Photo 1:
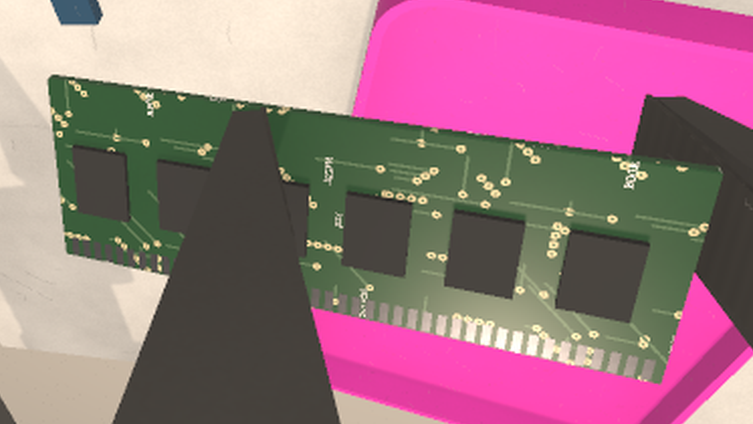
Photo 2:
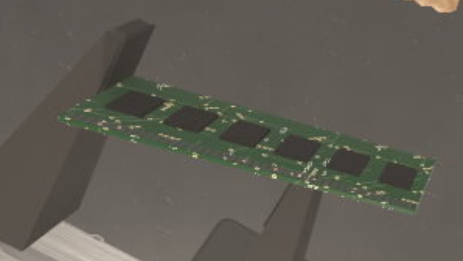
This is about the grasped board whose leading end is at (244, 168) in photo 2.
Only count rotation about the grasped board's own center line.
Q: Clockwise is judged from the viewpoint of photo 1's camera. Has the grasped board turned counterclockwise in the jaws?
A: no
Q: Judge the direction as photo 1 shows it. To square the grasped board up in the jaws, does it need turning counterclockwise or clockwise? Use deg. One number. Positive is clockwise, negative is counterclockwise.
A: -21
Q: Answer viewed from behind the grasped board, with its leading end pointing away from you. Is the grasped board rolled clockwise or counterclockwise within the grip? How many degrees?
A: clockwise, 21 degrees
